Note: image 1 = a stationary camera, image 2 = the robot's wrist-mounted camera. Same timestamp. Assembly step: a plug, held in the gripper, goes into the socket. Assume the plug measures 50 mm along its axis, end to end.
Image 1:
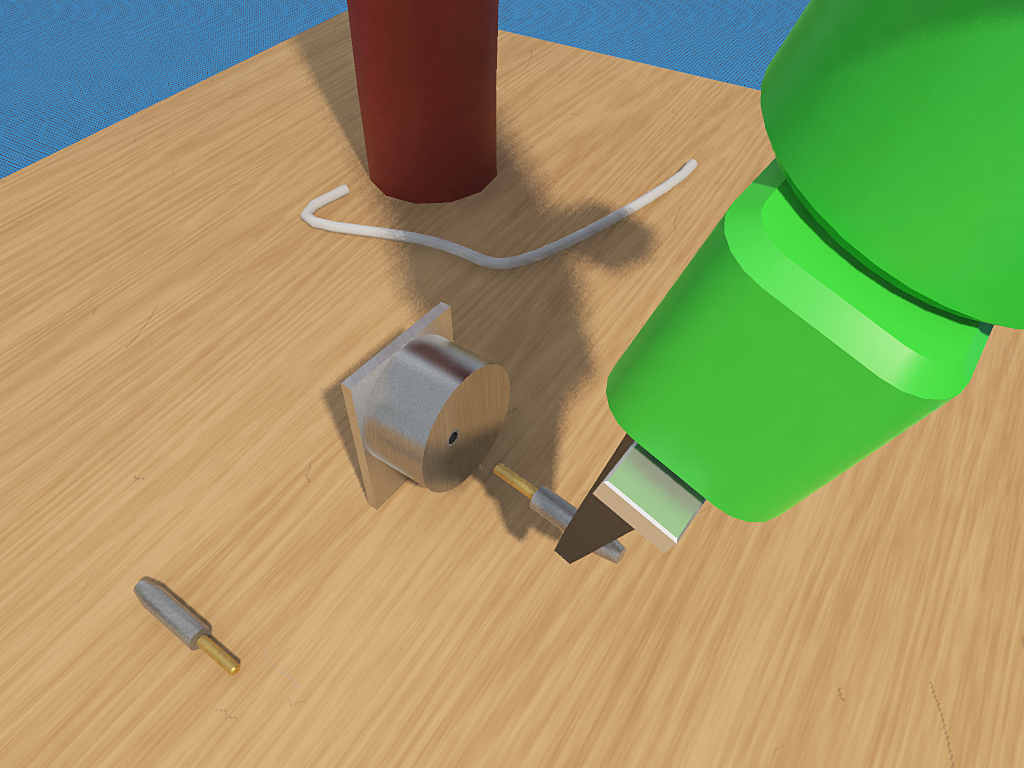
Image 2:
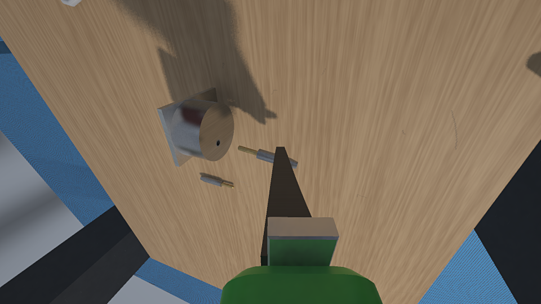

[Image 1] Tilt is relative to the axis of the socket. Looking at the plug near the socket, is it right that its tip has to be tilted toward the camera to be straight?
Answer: Yes
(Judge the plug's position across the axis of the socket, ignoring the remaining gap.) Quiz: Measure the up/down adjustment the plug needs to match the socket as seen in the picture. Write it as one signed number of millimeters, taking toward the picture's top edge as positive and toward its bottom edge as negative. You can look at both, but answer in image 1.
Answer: +1.3 mm
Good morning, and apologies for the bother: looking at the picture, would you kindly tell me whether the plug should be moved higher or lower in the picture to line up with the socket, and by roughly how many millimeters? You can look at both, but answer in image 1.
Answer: Higher, by 1.3 mm
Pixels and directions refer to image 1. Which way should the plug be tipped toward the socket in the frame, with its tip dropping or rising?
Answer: dropping
